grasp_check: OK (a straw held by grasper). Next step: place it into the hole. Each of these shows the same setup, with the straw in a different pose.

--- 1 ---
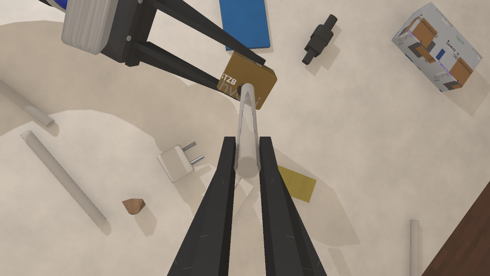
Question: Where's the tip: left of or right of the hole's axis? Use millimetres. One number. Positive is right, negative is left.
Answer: 3.4
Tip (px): [247, 89]

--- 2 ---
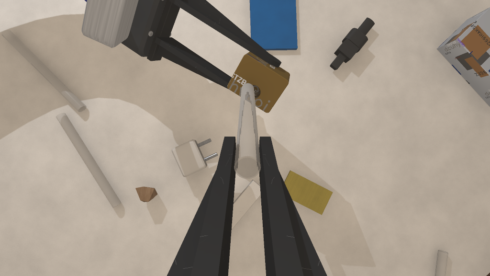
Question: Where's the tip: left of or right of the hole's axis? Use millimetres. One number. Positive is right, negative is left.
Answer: -4.9
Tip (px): [247, 89]

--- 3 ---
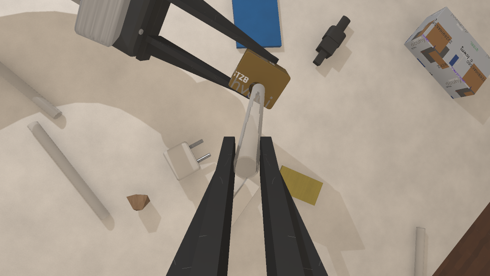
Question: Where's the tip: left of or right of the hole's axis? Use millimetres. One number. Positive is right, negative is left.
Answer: 2.4
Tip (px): [258, 89]

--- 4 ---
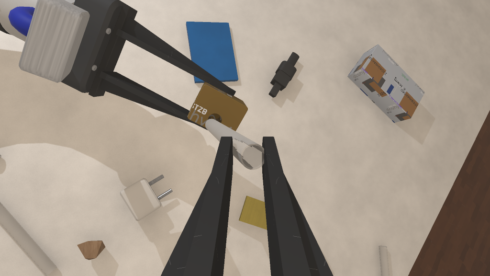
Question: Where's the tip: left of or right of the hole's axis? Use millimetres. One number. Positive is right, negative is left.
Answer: -3.1
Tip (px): [211, 124]

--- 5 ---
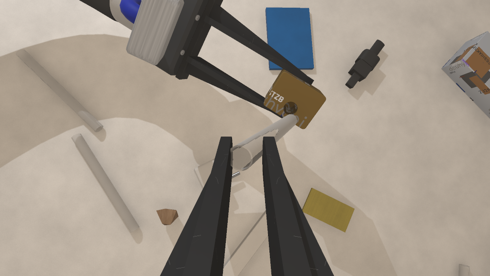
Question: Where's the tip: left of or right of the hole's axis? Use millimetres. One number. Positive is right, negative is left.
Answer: 0.5
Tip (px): [290, 120]

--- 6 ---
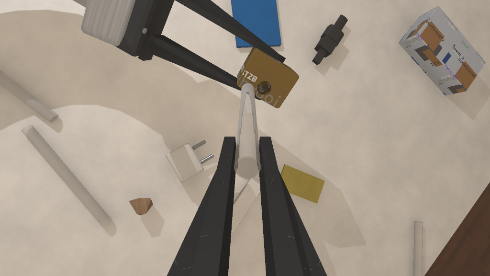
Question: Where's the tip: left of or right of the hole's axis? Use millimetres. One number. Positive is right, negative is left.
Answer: -14.1
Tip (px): [247, 89]

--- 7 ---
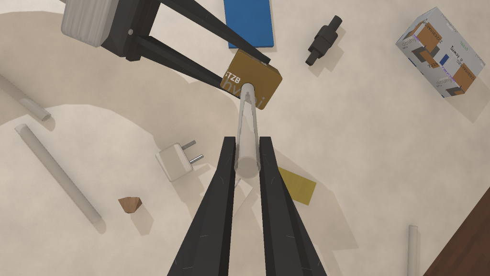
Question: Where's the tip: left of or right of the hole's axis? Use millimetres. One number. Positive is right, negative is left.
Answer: 0.0
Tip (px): [247, 89]

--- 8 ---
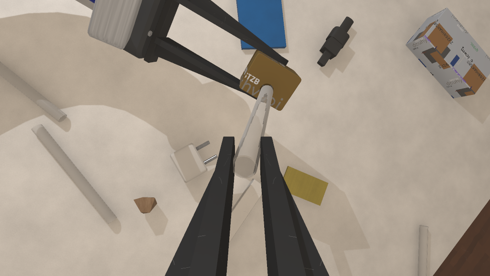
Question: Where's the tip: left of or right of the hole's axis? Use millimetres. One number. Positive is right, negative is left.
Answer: 0.0
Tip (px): [266, 91]
